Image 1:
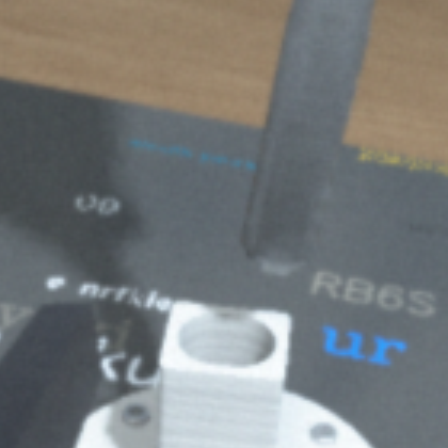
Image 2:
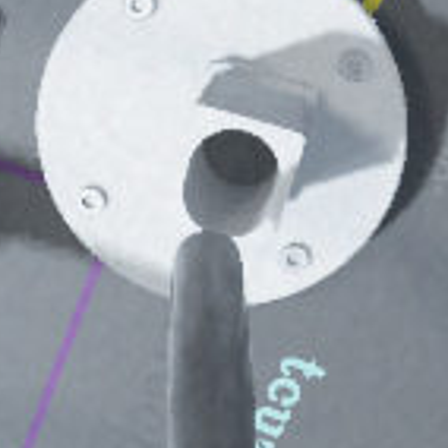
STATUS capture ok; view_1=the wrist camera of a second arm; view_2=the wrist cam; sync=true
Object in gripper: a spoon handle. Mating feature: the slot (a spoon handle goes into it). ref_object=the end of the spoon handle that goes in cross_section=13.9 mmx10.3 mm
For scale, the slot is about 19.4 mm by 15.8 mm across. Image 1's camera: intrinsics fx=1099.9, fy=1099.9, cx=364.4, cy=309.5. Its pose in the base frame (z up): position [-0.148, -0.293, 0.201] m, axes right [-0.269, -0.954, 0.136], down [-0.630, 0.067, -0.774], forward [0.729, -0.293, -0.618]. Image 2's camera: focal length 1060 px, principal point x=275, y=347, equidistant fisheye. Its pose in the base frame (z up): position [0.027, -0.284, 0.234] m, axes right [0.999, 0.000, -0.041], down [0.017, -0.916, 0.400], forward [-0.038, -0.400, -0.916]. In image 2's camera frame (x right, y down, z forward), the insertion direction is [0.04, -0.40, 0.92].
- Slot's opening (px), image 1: x=227, y=339
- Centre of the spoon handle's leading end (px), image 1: x=273, y=265
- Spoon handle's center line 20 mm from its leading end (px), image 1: x=295, y=167
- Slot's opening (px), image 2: x=230, y=183
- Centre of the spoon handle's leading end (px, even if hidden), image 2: x=205, y=259
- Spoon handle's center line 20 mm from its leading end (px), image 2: x=207, y=324
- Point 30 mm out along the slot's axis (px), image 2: x=213, y=237
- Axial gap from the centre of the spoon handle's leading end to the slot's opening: 19.3 mm
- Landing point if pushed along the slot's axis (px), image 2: x=217, y=223
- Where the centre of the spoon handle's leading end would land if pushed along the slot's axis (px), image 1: x=265, y=344

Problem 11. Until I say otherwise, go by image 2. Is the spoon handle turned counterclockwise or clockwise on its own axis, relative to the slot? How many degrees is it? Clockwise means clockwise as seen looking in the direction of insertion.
7 degrees counterclockwise

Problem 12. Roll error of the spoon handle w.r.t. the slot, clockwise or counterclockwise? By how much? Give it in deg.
7 degrees counterclockwise

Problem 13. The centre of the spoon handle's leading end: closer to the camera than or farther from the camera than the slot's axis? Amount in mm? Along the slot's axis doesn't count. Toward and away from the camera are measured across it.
7.4 mm farther

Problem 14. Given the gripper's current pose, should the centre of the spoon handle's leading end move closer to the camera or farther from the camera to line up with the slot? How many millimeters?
7.4 mm closer

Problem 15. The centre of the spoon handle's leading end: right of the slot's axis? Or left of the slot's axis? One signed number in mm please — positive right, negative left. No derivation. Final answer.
-0.1

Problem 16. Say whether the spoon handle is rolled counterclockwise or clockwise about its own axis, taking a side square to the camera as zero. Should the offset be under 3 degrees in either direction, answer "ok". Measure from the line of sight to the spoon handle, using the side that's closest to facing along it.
Clockwise

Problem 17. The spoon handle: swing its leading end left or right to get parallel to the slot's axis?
Right

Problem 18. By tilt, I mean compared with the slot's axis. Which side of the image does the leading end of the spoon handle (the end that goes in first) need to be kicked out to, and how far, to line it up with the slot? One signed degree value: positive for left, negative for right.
-9°

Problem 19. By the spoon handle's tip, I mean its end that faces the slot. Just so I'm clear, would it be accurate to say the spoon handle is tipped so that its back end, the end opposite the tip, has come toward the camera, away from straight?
No

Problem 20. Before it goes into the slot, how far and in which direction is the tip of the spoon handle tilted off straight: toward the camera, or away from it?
6° toward the camera
